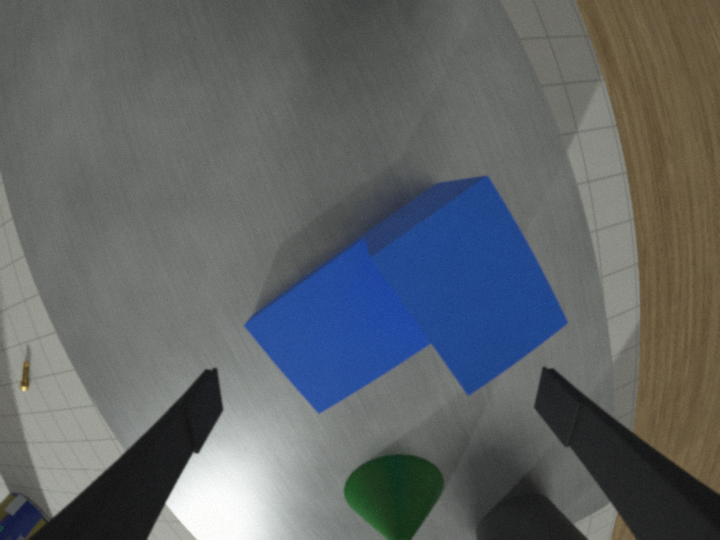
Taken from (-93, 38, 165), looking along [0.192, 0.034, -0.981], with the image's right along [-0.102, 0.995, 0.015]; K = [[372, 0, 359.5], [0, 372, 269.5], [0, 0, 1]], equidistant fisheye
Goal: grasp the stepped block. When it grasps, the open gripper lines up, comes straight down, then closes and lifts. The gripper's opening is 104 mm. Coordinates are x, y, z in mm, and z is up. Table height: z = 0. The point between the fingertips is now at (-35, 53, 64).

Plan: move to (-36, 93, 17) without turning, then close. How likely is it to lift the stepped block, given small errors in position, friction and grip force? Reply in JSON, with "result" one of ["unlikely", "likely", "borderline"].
{"result": "unlikely"}

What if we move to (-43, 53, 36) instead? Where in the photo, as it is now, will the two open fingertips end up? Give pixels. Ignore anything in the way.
(244, 335) and (511, 336)

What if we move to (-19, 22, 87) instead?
(115, 447) and (458, 472)

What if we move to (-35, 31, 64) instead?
(161, 377) and (478, 387)

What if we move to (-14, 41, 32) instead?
(221, 391) and (466, 395)
